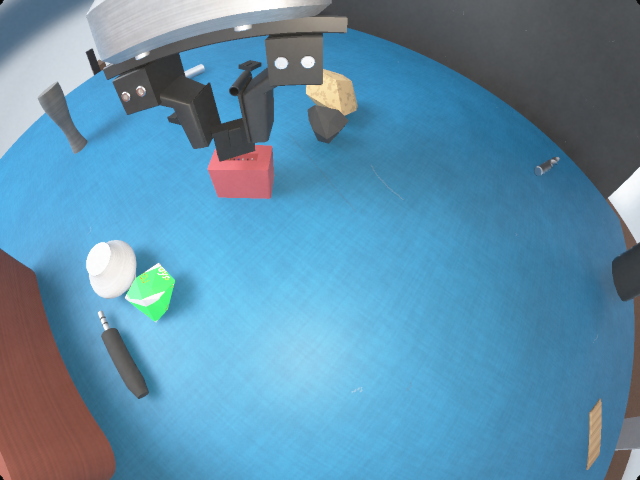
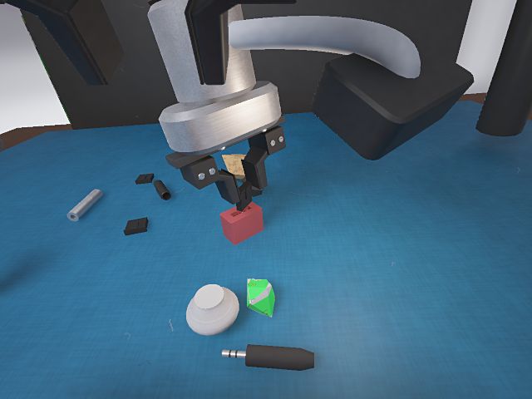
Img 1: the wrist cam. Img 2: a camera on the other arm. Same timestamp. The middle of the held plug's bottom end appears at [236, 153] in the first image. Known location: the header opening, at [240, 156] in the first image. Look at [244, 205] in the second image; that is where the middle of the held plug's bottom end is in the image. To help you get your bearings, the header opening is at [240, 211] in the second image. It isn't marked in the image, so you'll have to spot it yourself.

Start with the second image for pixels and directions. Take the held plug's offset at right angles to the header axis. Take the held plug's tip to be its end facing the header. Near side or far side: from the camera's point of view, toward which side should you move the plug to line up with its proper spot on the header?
Far side
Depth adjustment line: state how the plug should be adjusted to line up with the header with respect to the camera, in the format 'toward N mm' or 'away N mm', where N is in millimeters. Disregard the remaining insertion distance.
away 5.4 mm
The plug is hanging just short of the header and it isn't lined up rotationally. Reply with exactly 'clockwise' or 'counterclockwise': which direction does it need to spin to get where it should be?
clockwise
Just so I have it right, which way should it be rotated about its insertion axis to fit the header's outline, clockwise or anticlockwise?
Clockwise
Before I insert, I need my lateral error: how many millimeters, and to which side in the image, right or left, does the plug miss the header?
3.7 mm, right
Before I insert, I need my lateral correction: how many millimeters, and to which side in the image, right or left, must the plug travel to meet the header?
3.7 mm, left
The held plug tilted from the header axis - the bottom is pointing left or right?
left
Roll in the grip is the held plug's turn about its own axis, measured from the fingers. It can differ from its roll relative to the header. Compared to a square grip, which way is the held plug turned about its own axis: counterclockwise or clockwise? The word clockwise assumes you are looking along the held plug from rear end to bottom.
counterclockwise
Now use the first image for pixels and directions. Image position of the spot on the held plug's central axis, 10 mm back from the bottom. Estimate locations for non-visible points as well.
[234, 138]
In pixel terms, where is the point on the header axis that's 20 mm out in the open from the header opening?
[234, 126]
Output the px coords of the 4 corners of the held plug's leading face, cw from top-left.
[217, 155], [252, 145], [255, 151], [219, 162]
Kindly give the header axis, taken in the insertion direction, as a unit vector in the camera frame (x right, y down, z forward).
[-0.10, 0.47, 0.88]
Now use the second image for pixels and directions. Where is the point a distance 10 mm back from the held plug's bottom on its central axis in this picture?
[244, 195]
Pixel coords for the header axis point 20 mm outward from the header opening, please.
[237, 191]
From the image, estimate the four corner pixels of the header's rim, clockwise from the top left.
[229, 214], [247, 205], [251, 208], [233, 216]
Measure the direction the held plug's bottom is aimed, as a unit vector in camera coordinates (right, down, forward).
[0.00, 0.85, 0.52]
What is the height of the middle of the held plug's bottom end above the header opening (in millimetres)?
8.4 mm
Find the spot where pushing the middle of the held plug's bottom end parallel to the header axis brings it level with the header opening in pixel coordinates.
[245, 213]
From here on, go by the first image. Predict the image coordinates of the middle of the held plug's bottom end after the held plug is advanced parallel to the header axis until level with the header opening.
[238, 165]
